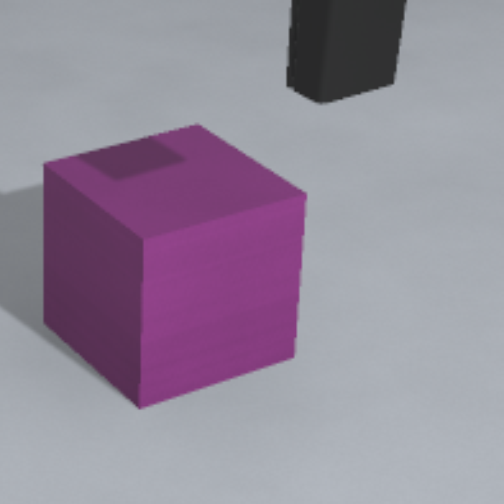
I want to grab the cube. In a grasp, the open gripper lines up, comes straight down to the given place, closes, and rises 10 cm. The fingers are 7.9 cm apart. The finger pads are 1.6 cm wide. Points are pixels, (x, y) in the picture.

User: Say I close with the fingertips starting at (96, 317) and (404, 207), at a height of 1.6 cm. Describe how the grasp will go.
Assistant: It's held firmly, and lifts cleanly.
